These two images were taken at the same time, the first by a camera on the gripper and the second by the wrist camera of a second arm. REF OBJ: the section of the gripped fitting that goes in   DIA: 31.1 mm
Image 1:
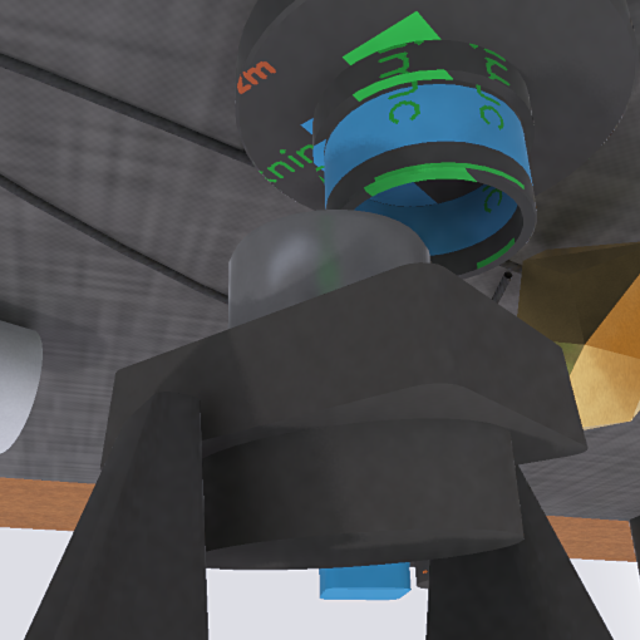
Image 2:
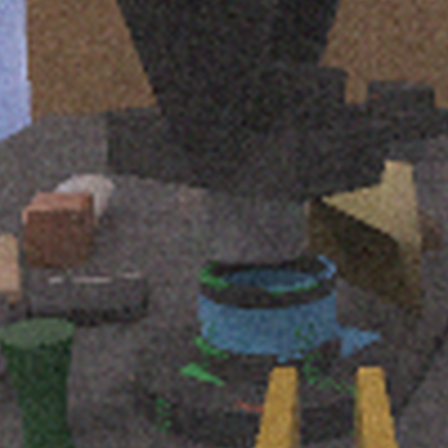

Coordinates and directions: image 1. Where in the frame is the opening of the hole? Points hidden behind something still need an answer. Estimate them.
[429, 235]

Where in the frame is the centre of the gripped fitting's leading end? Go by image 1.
[328, 260]

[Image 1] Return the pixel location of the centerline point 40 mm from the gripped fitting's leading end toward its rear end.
[339, 520]

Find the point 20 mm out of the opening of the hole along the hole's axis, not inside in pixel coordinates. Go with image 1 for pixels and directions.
[439, 338]

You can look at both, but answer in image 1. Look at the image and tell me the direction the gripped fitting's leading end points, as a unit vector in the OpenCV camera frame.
[-0.02, -0.92, 0.38]

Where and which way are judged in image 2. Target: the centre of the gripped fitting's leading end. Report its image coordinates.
[242, 247]

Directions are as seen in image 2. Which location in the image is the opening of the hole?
[266, 267]

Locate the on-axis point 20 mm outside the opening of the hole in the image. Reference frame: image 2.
[265, 193]

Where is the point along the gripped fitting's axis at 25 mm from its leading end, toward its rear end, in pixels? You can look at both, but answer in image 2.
[245, 144]

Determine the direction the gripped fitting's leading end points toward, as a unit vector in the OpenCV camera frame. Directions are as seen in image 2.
[-0.05, 0.95, 0.30]

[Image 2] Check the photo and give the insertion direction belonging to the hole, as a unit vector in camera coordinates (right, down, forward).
[0.01, 0.94, 0.33]

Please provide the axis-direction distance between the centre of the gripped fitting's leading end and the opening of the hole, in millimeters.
11.2 mm

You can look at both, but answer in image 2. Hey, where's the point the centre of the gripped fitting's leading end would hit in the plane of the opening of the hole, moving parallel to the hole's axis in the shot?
[243, 291]

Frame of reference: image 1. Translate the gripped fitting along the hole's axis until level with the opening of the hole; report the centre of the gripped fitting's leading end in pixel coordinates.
[327, 200]

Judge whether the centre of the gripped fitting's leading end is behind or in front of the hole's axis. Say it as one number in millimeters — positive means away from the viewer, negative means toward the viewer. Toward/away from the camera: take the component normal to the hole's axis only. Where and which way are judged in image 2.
-19.9

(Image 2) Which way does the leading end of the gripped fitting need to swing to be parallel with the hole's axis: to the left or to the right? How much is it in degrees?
right, 4°

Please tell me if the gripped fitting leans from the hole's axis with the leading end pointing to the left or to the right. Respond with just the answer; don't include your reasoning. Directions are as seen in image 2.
left

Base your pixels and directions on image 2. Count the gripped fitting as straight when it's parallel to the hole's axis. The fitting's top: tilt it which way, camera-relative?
Toward the camera.

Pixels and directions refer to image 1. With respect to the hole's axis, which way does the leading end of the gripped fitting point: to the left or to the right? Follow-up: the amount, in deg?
0°

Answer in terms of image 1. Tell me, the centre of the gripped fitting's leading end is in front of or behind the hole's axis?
in front

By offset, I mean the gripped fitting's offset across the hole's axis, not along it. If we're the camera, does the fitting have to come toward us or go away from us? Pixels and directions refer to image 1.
away from us
